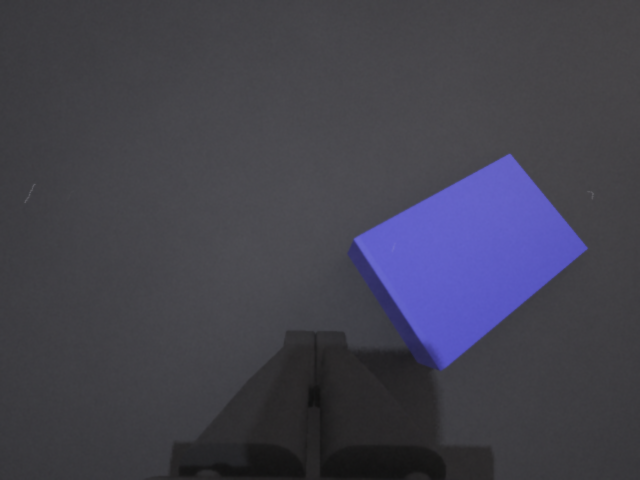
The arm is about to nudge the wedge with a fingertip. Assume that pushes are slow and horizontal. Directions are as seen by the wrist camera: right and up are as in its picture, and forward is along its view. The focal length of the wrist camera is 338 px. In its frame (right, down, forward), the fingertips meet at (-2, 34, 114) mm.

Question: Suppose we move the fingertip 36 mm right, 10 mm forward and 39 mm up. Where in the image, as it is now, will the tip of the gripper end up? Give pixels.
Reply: (414, 226)

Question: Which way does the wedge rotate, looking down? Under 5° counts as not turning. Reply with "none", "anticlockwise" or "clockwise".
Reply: clockwise
